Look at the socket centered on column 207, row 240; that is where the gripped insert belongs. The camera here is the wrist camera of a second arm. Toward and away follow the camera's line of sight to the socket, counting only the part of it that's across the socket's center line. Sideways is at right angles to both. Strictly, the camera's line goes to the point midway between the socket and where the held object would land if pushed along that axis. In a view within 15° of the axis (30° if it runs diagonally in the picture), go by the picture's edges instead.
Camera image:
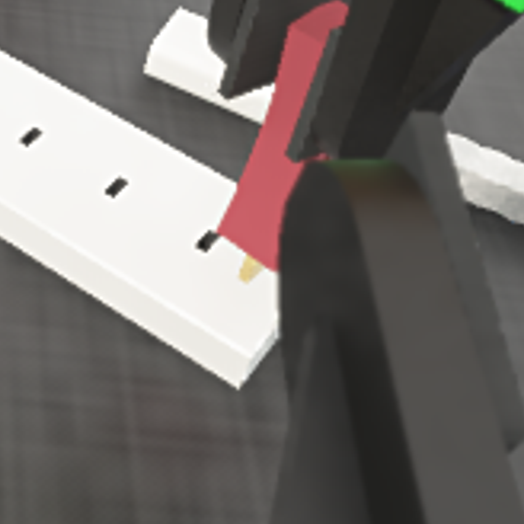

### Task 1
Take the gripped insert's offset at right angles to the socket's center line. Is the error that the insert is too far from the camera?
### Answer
No
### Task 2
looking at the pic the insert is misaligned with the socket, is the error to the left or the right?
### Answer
to the right
